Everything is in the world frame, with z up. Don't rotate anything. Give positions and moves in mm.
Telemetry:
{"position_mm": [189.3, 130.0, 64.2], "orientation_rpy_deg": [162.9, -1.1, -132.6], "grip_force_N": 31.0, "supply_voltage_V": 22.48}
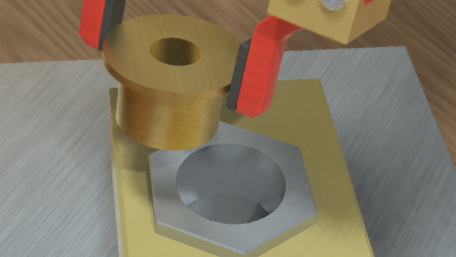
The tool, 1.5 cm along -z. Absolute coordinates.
[189.3, 130.0, 49.2]
